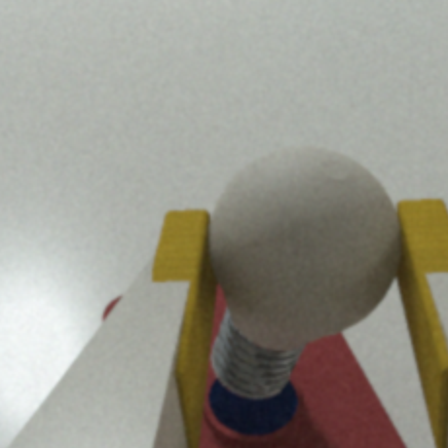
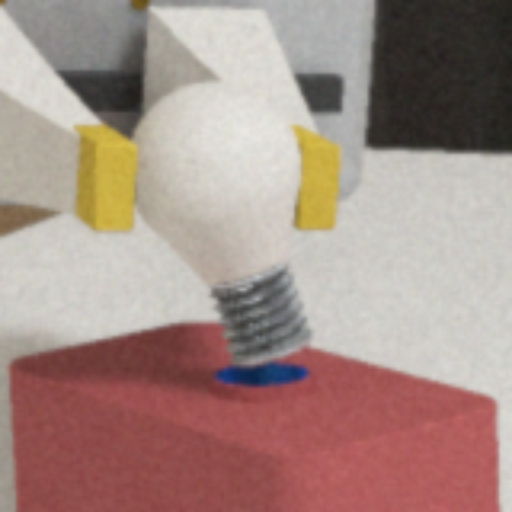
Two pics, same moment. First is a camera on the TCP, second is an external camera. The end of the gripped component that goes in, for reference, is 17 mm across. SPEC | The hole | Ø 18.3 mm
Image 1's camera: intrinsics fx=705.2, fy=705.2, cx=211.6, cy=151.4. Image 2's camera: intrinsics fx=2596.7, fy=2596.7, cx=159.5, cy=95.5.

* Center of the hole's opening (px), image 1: (253,397)
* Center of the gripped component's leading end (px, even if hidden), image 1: (249,365)
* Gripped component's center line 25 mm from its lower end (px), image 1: (283,285)
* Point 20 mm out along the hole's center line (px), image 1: (254,326)
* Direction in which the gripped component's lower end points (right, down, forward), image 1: [-0.22, 0.77, 0.60]
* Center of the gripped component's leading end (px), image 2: (272,351)
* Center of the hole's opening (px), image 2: (262,374)
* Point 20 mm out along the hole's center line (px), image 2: (258,272)
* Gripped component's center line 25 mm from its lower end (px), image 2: (233,228)
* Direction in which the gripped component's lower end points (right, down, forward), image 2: [0.31, 0.94, 0.12]
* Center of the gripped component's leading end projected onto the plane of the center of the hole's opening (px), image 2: (273,378)
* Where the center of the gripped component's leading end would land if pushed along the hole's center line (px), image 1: (248,382)
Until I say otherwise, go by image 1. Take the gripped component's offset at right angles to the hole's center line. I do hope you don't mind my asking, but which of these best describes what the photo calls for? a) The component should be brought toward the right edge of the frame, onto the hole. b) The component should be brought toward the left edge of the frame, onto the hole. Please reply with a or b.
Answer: a
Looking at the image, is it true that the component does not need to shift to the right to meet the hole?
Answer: No
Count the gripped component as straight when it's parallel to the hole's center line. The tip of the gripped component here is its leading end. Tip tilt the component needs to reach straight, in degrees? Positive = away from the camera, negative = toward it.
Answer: -6°
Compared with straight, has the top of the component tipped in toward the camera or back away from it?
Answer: It has tipped 6 degrees in toward the camera.
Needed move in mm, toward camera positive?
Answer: 4 mm
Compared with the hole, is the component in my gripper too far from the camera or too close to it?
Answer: It's too far from the camera.
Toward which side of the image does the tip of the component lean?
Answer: Left
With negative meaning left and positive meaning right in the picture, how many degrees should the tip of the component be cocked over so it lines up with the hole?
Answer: 14°
